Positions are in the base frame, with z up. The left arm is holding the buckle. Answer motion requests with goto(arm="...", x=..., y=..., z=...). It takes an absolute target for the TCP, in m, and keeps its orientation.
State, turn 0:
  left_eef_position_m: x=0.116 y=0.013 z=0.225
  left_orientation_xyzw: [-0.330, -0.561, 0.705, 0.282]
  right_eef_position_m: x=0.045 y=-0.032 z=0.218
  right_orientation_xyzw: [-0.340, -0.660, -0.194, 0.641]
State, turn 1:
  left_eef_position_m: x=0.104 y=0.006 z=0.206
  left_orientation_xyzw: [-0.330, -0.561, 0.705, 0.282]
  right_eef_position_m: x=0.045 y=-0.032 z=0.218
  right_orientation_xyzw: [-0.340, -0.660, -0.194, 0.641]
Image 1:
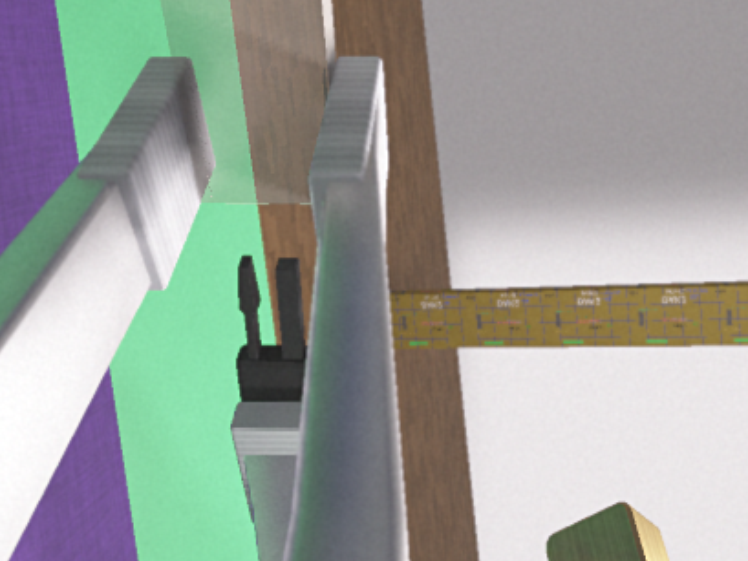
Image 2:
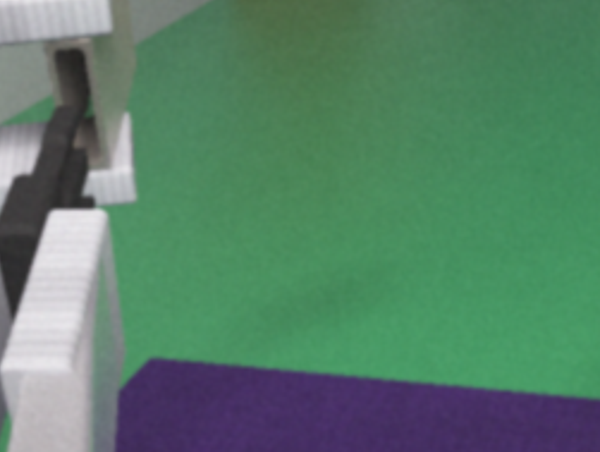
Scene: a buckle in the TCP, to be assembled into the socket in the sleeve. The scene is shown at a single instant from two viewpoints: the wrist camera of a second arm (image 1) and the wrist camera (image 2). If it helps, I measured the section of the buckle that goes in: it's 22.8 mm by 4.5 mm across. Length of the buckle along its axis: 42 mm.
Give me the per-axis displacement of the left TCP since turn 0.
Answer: x=-0.012 y=-0.007 z=-0.019
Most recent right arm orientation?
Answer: [-0.340, -0.660, -0.194, 0.641]
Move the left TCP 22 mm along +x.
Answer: goto(arm="left", x=0.126, y=0.006, z=0.206)
